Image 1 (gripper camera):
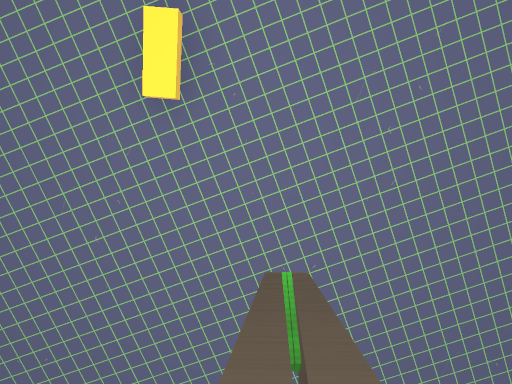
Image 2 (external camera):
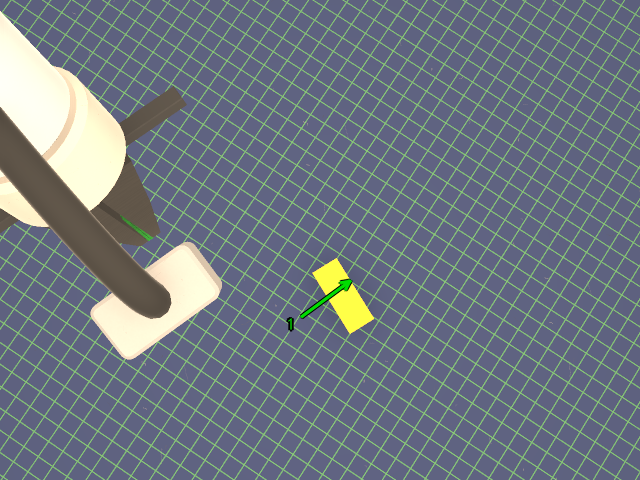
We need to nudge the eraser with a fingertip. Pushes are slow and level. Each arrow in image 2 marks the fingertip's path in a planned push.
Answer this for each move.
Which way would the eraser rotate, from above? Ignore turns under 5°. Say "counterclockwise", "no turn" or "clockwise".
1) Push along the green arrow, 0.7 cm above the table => clockwise
